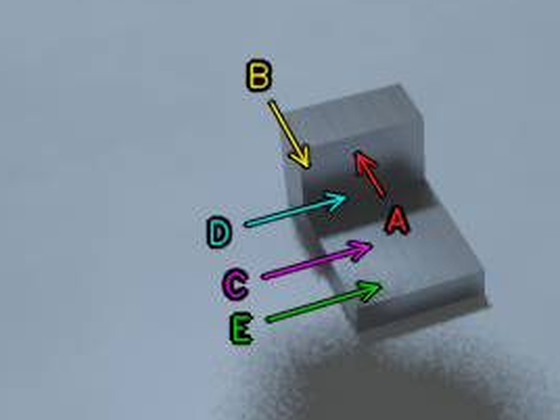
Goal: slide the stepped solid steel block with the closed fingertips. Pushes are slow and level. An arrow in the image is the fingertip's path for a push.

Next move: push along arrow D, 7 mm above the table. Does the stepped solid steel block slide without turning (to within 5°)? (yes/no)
no
